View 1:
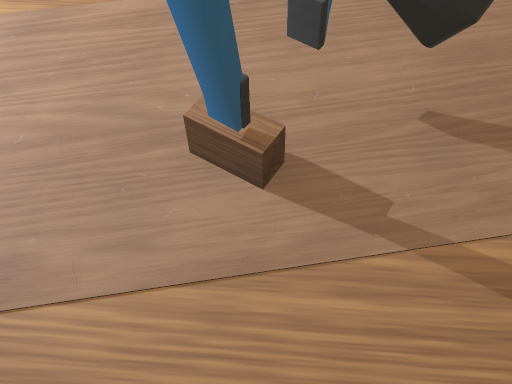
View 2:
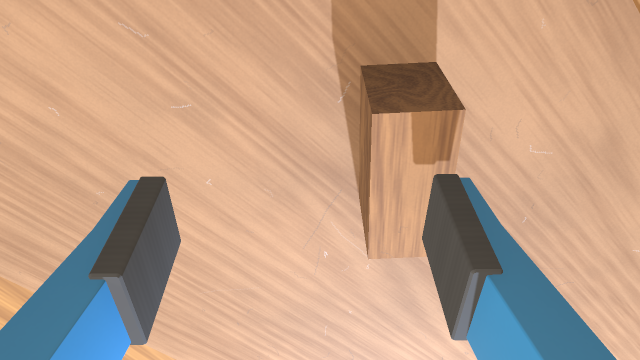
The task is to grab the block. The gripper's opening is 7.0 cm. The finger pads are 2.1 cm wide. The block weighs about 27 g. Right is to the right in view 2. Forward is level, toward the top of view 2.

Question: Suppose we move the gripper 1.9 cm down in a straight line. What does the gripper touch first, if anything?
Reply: The block
